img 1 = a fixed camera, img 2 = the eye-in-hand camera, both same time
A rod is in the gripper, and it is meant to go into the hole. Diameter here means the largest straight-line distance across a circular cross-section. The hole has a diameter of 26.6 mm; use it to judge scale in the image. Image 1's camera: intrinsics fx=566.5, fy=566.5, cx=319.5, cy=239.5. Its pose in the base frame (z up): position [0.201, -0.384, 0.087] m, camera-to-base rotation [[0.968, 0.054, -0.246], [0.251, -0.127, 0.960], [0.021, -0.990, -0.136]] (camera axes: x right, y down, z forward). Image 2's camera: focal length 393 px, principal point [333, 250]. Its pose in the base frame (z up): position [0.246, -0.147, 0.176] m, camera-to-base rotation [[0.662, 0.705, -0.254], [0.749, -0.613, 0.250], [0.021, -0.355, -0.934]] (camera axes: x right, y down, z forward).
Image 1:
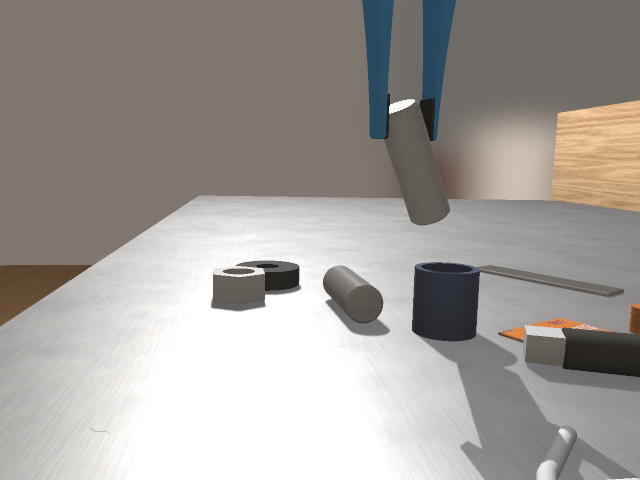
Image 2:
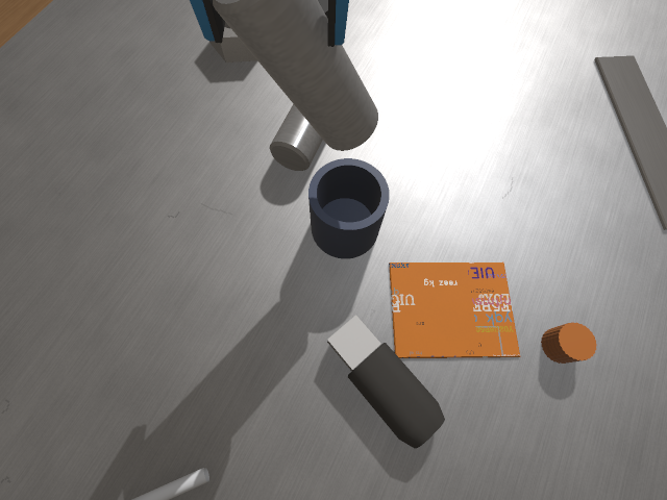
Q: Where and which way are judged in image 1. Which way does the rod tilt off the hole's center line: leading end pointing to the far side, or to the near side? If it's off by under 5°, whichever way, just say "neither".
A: Far side
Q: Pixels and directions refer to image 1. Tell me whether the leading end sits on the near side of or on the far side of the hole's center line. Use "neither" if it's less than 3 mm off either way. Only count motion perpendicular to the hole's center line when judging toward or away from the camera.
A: Far side
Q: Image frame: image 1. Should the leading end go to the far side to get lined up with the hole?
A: No
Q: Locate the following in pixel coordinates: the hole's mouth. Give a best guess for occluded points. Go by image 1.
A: [447, 267]
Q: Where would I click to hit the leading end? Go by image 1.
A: [430, 216]
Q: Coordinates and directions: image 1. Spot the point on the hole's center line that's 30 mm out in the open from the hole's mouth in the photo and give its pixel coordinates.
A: [450, 210]
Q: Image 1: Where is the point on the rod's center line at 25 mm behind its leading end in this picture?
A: [417, 174]
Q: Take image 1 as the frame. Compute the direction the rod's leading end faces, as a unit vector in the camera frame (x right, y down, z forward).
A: [0.35, 0.86, 0.38]
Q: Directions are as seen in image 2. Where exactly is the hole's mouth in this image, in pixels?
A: [349, 192]
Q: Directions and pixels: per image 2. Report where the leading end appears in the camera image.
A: [351, 126]
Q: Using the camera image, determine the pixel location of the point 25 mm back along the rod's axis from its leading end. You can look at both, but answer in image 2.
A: [319, 79]
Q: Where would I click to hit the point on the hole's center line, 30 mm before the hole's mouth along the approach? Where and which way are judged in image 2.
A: [354, 149]
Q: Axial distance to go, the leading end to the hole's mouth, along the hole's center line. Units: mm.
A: 25.5 mm
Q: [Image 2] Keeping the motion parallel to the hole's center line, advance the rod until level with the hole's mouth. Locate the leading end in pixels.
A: [347, 165]
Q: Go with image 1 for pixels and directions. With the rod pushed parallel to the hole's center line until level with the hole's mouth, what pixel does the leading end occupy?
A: [428, 263]
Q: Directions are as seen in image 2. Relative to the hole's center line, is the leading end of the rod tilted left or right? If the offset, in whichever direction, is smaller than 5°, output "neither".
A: Right
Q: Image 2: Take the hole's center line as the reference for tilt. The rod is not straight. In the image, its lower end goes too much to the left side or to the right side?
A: right
